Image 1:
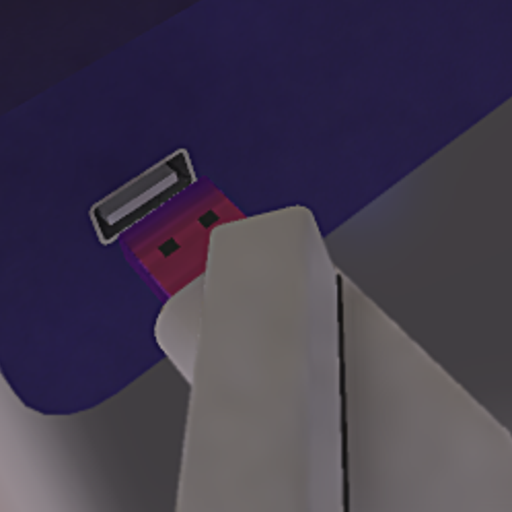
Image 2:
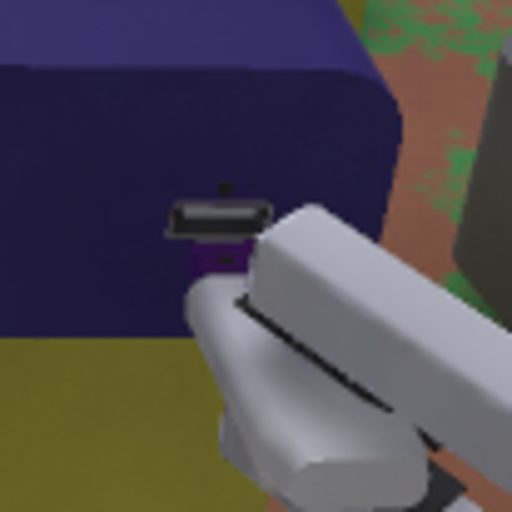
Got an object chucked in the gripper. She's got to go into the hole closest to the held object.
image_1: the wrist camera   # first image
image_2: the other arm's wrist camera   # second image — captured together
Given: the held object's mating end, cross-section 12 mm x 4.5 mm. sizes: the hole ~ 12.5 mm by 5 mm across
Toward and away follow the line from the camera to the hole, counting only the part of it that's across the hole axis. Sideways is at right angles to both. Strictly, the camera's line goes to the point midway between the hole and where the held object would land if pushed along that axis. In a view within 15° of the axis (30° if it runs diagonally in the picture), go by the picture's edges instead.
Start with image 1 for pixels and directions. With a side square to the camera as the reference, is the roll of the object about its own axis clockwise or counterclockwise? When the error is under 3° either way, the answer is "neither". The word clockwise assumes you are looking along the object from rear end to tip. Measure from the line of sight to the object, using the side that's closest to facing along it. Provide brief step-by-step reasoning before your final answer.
Across its tip, its midline runs from [120, 247] to [207, 185]
Square to the camera, that would run from [125, 255] to [203, 177]
So it's rolled about 16° clockwise
Final answer: Clockwise

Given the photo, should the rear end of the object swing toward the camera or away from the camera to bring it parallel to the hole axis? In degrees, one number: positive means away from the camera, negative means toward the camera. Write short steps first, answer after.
If it were straight, the object would be seen about 43° from end-on
It's seen about 52° from end-on
Its rear end leans 52 - 43 = 9° away from the camera, so its tip points toward the camera
Final answer: -9

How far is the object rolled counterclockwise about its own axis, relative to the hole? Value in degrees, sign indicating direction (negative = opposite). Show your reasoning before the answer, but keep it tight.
Across its tip, its midline runs from [120, 247] to [207, 185]
Matched to the hole, that would run from [120, 246] to [208, 186]
So it's rolled about 2° counterclockwise
Final answer: +2

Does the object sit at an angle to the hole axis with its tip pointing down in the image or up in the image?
Up
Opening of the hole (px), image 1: [144, 195]
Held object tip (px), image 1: [165, 215]
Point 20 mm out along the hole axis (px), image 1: [237, 281]
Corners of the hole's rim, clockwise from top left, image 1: [92, 209], [182, 150], [193, 182], [105, 241]
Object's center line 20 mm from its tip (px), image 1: [270, 330]
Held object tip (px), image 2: [233, 254]
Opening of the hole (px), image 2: [220, 220]
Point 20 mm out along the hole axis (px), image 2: [257, 318]
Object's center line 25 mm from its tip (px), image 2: [288, 355]
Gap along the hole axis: 6.1 mm
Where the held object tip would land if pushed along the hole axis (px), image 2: [222, 226]
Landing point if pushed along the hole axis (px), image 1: [139, 191]

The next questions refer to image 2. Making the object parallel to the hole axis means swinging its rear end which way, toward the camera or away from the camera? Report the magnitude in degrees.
9° away

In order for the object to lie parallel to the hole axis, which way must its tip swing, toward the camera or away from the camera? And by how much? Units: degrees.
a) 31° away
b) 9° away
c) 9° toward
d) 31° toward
c
